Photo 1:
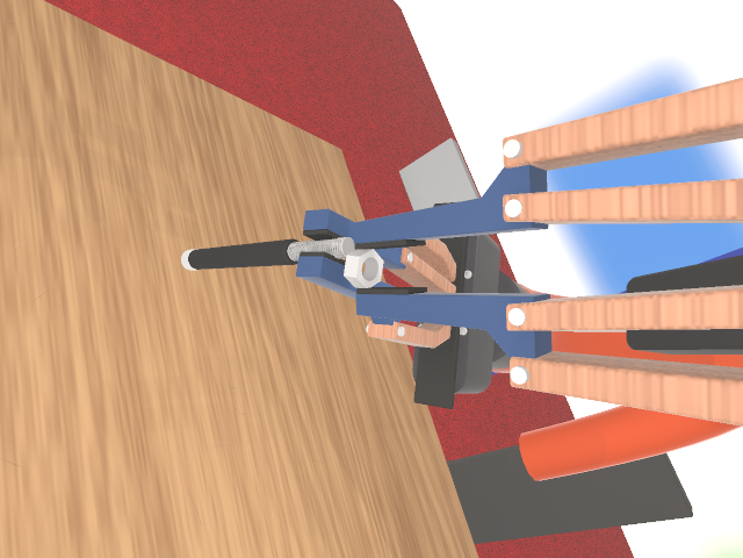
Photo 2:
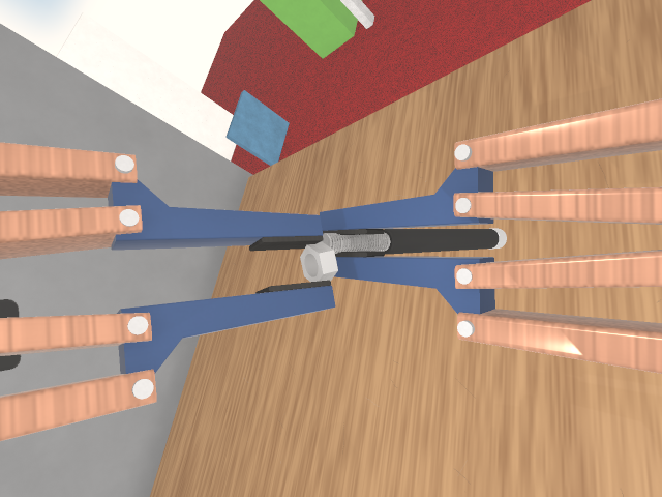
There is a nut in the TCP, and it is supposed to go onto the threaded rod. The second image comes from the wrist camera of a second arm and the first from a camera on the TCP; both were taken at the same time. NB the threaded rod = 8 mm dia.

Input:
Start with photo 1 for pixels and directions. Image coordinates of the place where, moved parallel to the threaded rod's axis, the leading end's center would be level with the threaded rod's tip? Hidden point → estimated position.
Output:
[353, 267]

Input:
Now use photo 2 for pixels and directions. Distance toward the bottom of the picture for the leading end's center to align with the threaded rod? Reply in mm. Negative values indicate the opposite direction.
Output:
-7

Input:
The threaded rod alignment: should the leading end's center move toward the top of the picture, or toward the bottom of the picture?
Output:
Up

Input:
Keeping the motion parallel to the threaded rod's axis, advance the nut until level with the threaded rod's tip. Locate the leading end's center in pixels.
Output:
[330, 261]

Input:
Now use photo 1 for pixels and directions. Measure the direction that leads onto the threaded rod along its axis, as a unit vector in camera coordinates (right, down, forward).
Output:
[-0.76, 0.01, 0.65]

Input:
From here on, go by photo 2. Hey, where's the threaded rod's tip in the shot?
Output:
[324, 243]

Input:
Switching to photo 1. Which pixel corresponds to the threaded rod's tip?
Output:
[348, 247]

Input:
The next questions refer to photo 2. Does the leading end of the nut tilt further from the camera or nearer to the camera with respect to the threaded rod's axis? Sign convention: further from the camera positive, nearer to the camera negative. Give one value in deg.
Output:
-1.6

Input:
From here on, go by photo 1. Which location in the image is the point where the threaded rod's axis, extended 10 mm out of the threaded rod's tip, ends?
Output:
[369, 245]

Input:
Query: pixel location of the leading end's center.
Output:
[357, 267]

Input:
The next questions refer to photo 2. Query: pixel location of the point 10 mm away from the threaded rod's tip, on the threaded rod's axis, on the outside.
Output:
[301, 244]

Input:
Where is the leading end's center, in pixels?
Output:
[326, 261]

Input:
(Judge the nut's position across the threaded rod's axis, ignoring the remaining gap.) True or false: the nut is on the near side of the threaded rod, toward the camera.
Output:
True

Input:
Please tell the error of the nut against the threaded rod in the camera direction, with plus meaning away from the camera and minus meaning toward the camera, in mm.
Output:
-3 mm

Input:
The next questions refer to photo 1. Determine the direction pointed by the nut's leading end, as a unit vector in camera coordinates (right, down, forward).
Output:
[-0.72, -0.12, 0.69]

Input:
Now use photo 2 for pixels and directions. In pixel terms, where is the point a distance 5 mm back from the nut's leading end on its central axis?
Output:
[315, 264]

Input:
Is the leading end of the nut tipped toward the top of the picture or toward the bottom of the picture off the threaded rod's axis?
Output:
Up

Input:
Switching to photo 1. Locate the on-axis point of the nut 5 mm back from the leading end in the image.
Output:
[366, 268]
